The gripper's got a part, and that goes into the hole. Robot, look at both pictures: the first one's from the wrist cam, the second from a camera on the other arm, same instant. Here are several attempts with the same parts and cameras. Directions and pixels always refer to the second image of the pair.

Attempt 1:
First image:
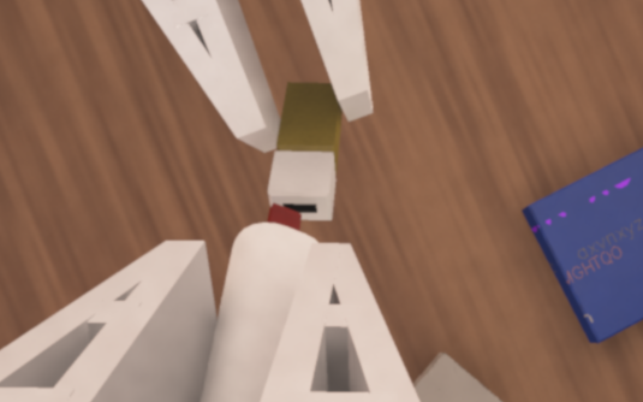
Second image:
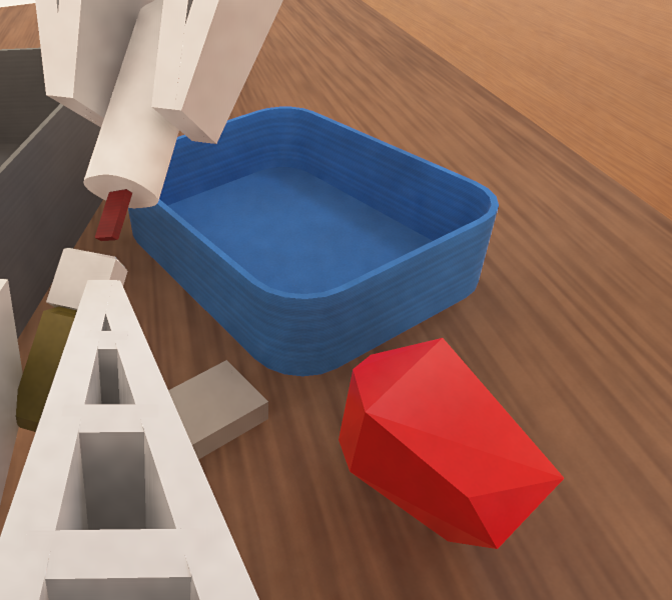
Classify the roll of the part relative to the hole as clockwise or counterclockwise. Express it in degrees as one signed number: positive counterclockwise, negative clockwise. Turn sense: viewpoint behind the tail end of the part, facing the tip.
-30
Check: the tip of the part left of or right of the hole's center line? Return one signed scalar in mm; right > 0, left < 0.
0.4
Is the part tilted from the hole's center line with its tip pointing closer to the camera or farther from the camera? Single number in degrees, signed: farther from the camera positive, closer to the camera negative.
0
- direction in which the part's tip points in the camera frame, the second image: [-0.25, 0.94, -0.22]
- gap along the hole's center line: 2.2 mm

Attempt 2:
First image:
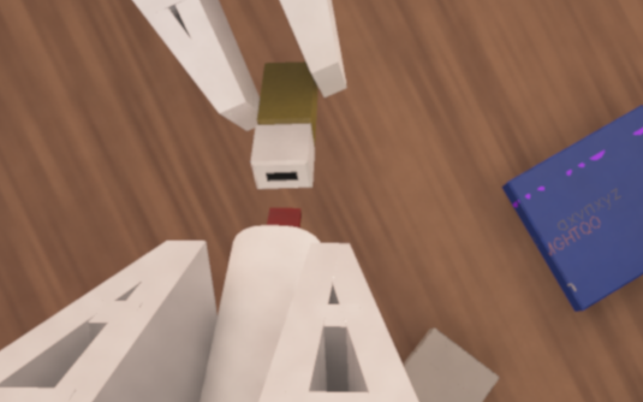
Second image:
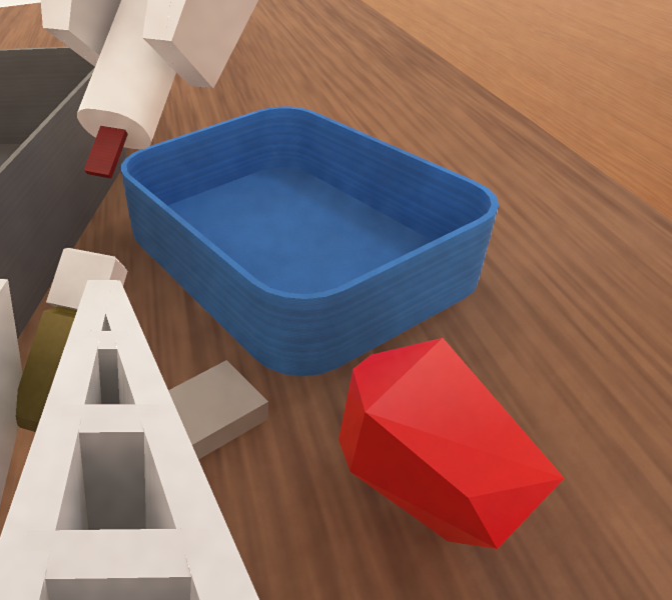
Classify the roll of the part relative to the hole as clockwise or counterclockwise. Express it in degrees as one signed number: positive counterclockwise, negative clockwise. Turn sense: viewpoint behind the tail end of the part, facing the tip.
-2
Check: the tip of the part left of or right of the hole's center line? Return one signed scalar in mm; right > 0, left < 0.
-3.2
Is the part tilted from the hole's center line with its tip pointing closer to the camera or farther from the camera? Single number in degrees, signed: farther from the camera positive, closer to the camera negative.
1
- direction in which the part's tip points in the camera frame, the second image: [-0.30, 0.93, -0.21]
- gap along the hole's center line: 10.3 mm

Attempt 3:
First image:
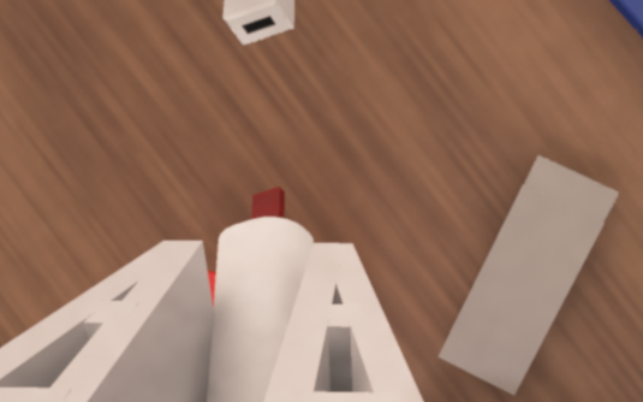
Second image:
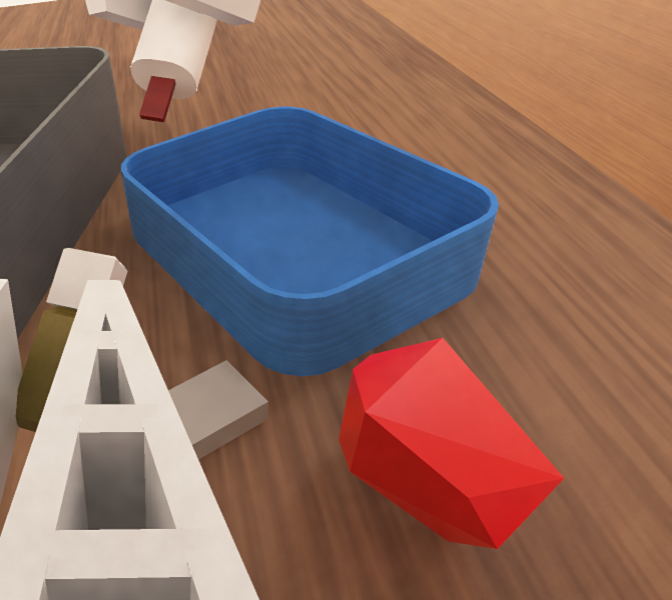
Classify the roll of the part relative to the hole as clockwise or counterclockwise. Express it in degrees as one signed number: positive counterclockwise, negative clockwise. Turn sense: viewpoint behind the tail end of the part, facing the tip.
4
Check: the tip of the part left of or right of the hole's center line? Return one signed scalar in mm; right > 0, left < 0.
1.6
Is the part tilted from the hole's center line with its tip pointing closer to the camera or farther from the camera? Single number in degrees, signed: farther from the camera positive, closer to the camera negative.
0
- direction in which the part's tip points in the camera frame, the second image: [-0.25, 0.94, -0.22]
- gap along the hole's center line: 24.1 mm
